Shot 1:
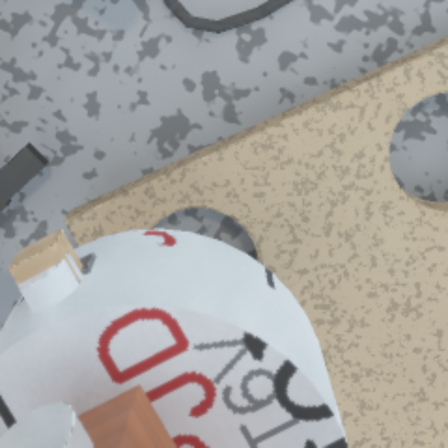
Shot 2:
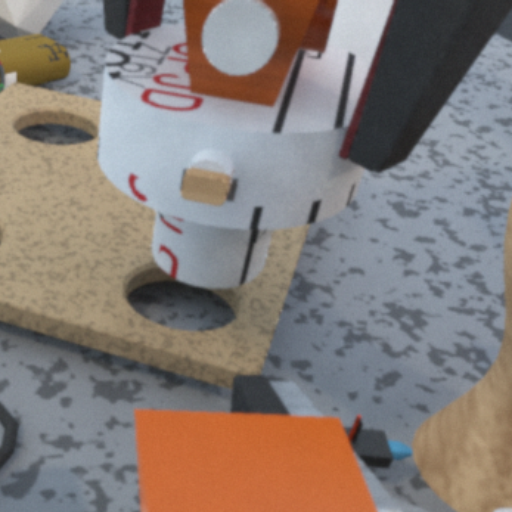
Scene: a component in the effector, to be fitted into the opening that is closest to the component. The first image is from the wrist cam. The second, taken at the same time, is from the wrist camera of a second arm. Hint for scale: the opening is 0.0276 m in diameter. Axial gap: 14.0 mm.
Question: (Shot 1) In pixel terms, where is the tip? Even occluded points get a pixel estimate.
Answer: [169, 298]

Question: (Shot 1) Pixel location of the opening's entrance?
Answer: [198, 267]

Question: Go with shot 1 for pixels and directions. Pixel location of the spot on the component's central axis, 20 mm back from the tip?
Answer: [160, 373]

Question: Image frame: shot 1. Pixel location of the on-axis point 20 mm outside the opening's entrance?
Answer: [197, 329]

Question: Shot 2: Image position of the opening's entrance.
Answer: [183, 293]

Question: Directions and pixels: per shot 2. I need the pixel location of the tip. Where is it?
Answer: [206, 257]

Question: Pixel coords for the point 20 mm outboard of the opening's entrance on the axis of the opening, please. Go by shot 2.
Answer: [198, 220]

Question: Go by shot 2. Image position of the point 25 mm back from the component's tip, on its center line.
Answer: [227, 154]

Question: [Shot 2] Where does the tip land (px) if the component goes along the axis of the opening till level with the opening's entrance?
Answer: [195, 308]

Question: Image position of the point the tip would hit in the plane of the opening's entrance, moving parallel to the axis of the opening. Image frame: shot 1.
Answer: [173, 258]

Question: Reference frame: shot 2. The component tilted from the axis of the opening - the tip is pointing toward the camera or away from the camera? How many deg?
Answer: 2 deg away

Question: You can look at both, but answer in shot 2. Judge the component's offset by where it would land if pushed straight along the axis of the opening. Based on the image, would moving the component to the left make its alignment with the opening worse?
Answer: No

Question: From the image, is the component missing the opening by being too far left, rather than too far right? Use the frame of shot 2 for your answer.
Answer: No

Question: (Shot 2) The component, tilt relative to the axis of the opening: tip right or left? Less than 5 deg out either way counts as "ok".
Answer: ok

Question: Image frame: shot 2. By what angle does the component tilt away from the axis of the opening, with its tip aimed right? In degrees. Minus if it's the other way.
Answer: 1

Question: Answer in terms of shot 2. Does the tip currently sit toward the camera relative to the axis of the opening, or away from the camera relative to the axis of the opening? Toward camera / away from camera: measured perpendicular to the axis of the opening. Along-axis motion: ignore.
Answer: toward

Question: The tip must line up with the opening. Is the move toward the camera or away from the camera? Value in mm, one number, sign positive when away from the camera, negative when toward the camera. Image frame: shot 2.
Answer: 5.0
